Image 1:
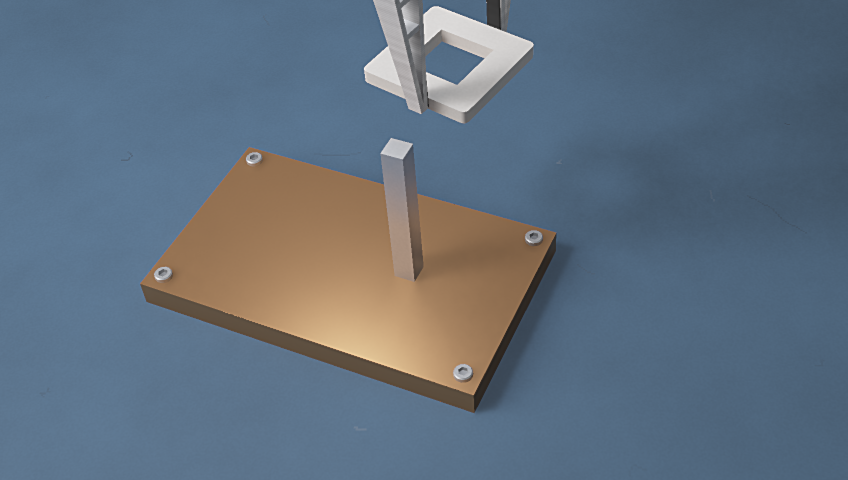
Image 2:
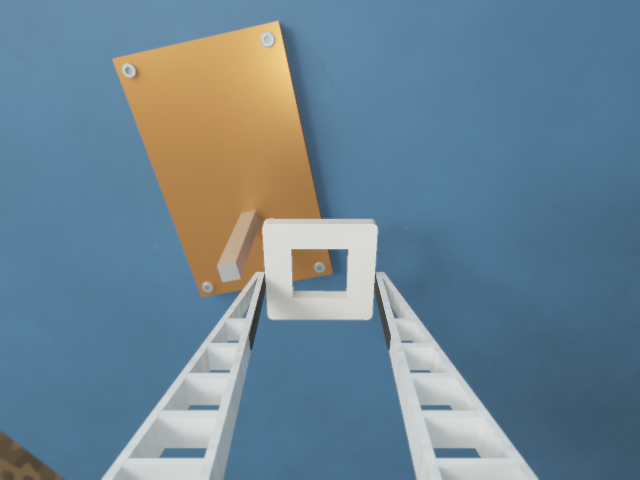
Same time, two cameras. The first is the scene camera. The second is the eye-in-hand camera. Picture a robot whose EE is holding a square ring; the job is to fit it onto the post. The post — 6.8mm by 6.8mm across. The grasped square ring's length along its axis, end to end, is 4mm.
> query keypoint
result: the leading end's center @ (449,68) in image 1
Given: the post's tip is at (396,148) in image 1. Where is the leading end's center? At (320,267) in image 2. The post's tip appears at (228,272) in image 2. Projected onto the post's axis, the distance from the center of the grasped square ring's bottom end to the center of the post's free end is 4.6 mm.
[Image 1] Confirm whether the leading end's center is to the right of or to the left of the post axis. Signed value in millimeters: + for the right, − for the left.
16.8

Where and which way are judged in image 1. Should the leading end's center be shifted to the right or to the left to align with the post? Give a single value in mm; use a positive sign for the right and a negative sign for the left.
-16.8

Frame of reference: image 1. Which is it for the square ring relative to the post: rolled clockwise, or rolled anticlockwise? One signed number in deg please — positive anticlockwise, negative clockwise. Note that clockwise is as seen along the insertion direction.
-11

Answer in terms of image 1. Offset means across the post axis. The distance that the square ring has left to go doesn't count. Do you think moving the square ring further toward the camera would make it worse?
No

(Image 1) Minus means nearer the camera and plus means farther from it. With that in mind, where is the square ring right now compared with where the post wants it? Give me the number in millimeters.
+27.9 mm
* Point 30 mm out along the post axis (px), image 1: (388,63)
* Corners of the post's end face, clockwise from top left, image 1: (391,138), (412,143), (402,159), (380,153)
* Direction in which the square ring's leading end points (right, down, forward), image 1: [0.06, 0.68, 0.73]
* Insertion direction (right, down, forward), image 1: [0.06, 0.68, 0.73]
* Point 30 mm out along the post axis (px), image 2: (208,322)
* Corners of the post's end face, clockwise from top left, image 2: (216,265), (235,262), (240,278), (222,282)
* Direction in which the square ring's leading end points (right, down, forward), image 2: [0.00, -0.42, 0.91]
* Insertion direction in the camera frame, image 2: [0.00, -0.42, 0.91]
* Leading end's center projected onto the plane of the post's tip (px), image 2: (320,261)
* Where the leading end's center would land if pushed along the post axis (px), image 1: (450,80)
